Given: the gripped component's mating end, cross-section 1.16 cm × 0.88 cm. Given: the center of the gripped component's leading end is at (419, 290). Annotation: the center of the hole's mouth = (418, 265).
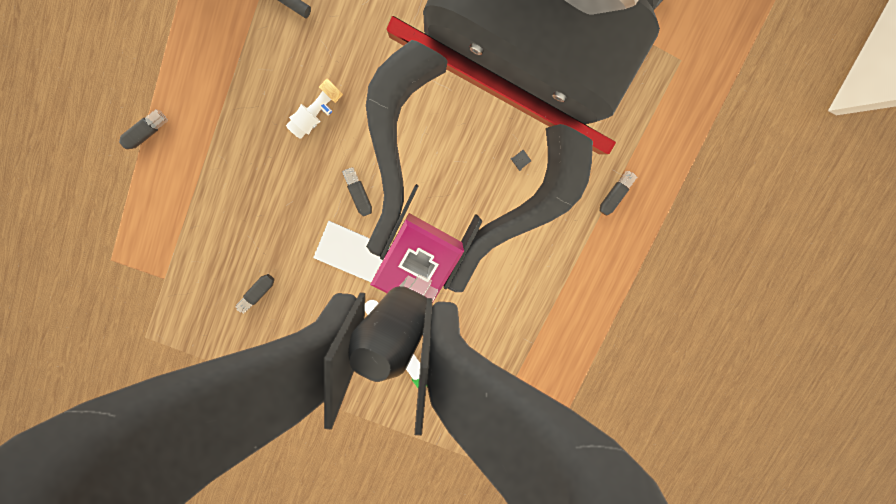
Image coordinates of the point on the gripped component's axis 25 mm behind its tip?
(400, 319)
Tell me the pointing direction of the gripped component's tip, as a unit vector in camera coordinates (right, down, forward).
[0.15, -0.24, 0.96]
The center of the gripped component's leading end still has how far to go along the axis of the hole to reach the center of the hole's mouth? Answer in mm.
28.2 mm
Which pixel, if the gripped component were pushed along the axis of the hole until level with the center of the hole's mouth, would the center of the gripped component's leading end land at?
(423, 265)
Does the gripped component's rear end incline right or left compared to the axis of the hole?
left
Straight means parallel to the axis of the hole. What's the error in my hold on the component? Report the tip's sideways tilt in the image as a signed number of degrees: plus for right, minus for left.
10°
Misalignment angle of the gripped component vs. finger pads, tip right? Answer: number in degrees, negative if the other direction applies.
10
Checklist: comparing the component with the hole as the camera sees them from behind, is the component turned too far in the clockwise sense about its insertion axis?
No
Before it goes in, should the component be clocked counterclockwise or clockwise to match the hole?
clockwise
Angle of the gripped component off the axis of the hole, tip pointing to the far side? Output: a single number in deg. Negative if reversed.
1
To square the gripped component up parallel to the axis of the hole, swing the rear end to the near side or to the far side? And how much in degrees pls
far side, 1°
